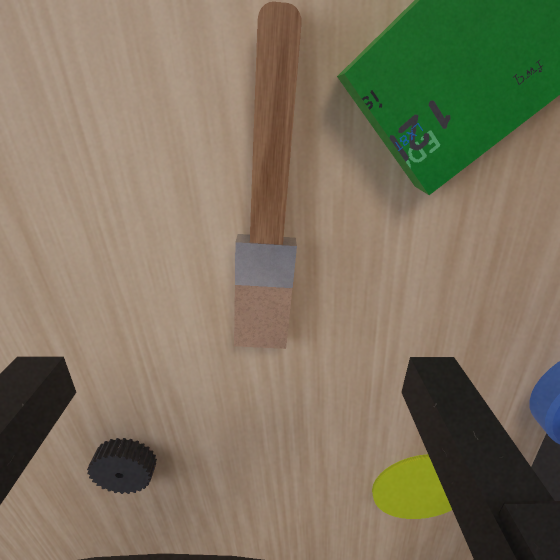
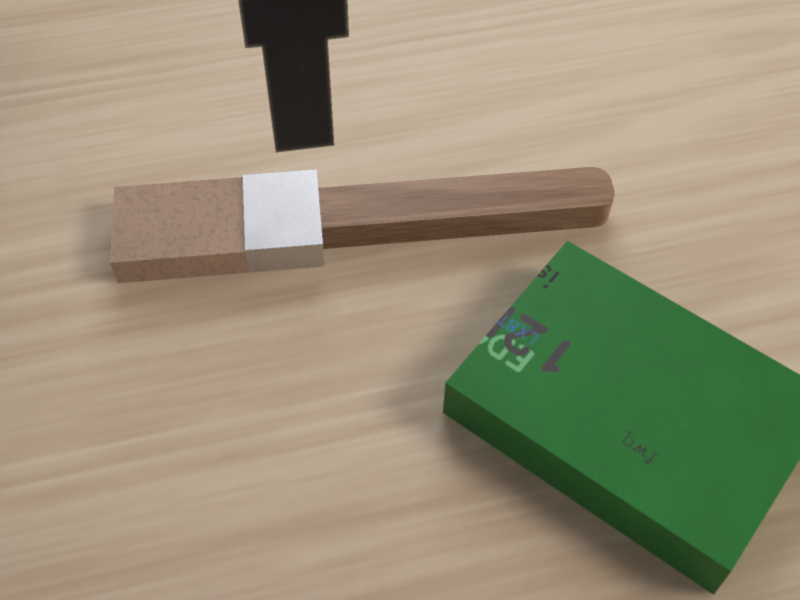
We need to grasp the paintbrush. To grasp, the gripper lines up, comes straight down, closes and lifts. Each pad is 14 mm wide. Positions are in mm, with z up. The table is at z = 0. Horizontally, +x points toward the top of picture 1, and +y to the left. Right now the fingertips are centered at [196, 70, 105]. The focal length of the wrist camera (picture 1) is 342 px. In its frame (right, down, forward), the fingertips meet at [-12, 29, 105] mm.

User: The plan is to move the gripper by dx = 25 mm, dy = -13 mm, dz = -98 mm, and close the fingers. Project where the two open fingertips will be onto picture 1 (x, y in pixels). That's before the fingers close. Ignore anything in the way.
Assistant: [181, 204] and [375, 206]

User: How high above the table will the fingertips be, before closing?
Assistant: 7 mm

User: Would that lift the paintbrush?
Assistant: Yes.

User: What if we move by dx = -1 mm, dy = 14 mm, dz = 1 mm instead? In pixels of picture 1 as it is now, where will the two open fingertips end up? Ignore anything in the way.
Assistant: [24, 377] and [359, 377]

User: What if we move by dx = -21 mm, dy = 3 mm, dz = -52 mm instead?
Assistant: [137, 328] and [354, 329]
